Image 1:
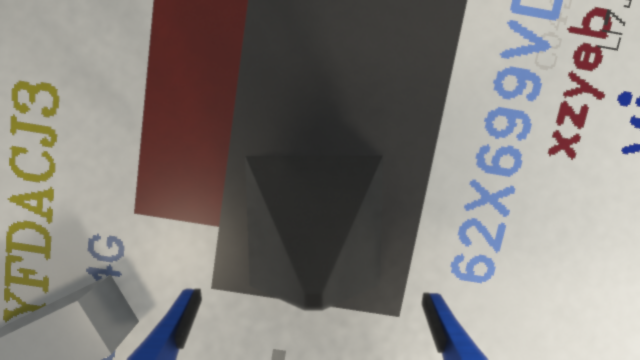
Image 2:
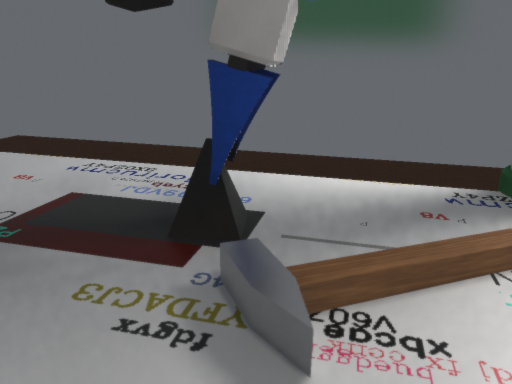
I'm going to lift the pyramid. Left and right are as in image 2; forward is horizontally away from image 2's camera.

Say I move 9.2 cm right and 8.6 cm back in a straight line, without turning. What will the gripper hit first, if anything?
Nothing
